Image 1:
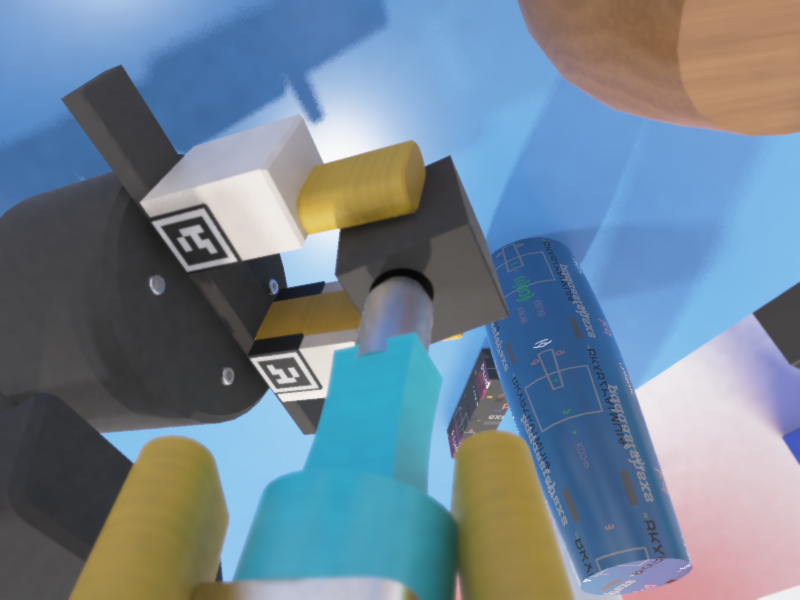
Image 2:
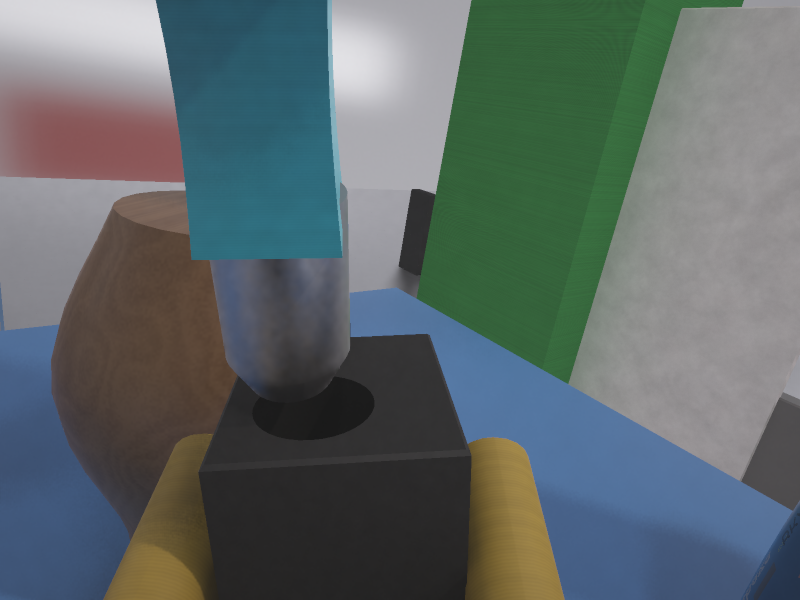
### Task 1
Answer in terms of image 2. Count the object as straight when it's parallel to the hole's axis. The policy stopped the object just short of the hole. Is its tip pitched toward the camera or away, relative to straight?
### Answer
Its tip is pitched away from the camera.
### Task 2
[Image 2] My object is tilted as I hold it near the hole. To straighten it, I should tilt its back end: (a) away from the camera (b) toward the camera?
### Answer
a
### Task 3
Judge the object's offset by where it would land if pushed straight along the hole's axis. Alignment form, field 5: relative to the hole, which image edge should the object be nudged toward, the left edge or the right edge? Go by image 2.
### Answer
Right edge
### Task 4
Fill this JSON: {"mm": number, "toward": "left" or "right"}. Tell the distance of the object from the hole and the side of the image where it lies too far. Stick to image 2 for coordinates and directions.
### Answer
{"mm": 2.3, "toward": "left"}
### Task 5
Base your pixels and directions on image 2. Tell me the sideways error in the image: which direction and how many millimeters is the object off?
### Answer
Left, 2.3 mm
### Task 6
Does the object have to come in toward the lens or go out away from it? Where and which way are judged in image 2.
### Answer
in
